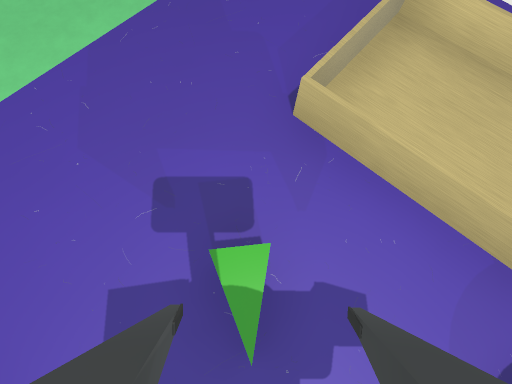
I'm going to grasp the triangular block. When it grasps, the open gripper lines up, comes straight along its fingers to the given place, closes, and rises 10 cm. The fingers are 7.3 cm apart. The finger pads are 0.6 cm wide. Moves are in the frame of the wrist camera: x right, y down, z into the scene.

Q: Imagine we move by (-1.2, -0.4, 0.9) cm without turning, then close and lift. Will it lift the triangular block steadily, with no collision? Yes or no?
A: No

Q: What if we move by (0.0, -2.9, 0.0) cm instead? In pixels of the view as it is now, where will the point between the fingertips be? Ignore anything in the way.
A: (265, 245)

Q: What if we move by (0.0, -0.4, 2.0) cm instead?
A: (265, 287)

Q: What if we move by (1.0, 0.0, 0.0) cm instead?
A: (288, 310)

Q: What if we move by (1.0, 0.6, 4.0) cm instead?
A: (280, 293)

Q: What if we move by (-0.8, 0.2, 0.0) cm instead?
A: (248, 315)

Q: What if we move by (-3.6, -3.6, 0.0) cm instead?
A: (184, 229)

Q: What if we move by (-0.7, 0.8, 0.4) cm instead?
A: (250, 325)

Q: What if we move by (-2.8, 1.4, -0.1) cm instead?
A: (202, 342)
